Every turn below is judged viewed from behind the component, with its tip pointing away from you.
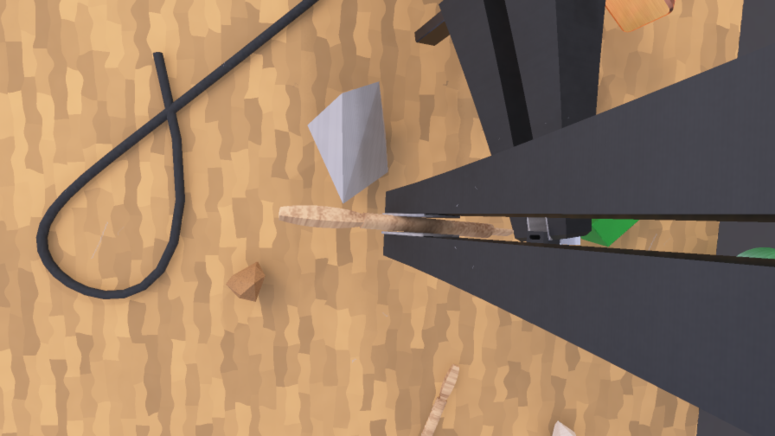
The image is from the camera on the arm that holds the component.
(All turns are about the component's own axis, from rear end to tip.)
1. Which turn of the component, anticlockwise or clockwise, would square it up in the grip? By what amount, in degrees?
20.0° clockwise

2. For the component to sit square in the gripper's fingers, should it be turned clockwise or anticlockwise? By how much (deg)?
20.0° clockwise
